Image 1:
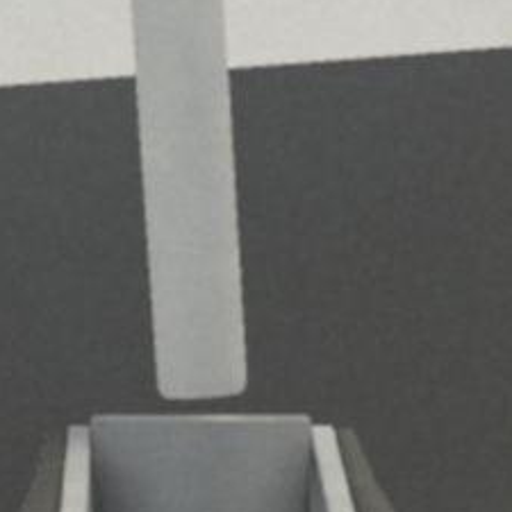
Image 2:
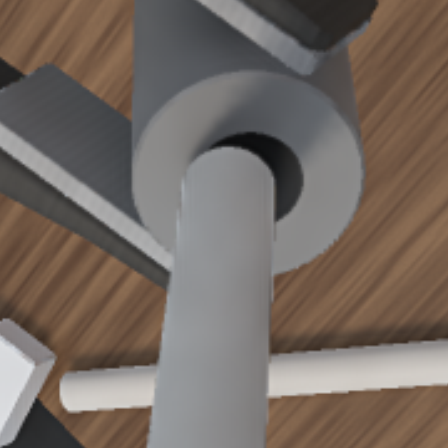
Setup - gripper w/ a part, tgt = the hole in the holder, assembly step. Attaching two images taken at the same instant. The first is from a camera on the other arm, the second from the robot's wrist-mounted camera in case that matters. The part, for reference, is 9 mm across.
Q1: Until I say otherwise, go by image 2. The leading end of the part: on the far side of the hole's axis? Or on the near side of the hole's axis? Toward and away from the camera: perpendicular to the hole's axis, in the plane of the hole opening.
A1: near side

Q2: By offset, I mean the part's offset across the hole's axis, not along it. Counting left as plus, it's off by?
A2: 1.9 mm

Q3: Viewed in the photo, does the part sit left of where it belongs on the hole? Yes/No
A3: Yes

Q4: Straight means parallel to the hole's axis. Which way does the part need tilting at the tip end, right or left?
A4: Left

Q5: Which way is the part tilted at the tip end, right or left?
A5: Right

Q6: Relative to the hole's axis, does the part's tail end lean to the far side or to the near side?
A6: near side

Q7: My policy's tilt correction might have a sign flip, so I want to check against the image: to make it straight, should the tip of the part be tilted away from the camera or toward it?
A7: The tip should be tilted toward the camera.

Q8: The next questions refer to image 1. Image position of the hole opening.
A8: [200, 415]

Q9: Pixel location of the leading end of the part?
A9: [202, 393]

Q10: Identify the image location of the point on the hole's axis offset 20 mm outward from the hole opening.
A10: [201, 220]

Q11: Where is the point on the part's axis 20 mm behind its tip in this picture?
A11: [189, 193]

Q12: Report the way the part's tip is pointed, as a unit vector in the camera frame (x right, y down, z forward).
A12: [0.07, 0.98, 0.19]

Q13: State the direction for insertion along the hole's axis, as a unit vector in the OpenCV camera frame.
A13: [0.00, 1.00, 0.08]

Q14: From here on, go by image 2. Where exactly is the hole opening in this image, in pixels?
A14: [248, 182]

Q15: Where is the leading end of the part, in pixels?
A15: [229, 187]

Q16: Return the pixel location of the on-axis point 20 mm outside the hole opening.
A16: [256, 305]

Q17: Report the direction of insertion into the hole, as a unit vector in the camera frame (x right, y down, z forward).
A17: [-0.02, -0.73, 0.68]

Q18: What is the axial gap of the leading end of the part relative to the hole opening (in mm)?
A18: 2.3 mm

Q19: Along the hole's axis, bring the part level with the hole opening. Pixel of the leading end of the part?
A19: [228, 174]

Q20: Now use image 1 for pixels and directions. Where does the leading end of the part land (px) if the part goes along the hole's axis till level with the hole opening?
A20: [202, 415]

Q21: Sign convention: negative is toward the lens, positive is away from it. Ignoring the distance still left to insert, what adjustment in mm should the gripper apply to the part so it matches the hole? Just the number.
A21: 2.1
